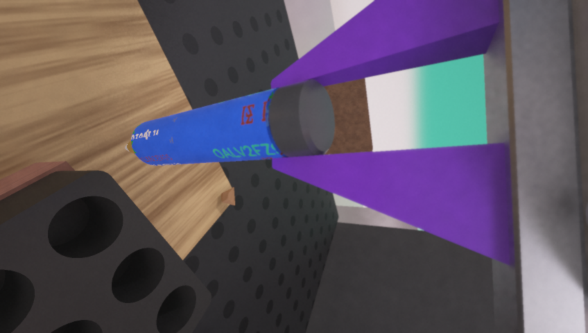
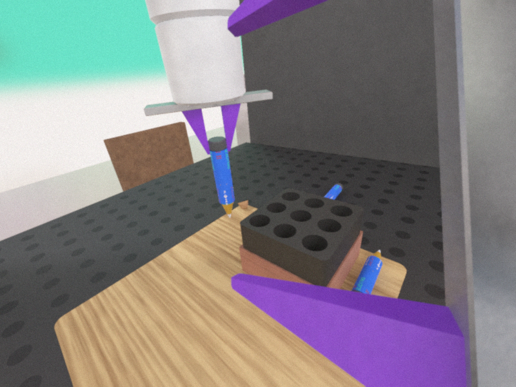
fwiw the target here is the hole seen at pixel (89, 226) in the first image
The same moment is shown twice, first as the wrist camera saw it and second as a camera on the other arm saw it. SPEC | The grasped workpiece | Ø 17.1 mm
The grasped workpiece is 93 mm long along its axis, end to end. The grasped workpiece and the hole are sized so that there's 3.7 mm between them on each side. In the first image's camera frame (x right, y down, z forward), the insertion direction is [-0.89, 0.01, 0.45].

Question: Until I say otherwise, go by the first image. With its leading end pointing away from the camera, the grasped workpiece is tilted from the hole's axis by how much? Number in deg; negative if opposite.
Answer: 5
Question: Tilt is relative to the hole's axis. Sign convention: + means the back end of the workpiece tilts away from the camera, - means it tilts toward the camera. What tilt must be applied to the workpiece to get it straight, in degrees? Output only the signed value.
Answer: +5
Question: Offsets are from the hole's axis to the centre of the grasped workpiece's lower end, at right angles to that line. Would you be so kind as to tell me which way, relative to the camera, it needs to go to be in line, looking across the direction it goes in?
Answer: Toward the camera
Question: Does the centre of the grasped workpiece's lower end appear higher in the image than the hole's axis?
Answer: yes
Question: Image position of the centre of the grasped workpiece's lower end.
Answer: (127, 147)
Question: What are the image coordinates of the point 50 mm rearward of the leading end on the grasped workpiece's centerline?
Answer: (199, 136)
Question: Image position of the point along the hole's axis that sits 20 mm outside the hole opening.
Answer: (116, 232)
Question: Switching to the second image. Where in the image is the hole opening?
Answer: (259, 220)
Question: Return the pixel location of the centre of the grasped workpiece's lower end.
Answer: (229, 217)
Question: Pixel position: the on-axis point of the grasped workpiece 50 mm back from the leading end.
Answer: (223, 179)
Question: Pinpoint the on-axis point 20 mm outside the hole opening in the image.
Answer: (258, 205)
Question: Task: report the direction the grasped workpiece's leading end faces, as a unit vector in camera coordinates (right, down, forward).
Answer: [0.08, 0.84, 0.53]
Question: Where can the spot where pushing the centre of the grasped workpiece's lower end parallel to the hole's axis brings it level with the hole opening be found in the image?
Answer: (230, 221)
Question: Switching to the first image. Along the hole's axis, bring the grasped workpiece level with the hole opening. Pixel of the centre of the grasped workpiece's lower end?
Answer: (119, 148)
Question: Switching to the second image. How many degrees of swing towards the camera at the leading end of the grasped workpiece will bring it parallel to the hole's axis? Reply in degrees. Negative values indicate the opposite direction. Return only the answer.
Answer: 5
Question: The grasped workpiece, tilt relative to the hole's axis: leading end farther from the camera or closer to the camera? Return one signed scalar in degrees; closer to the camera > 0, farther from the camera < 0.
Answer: -5
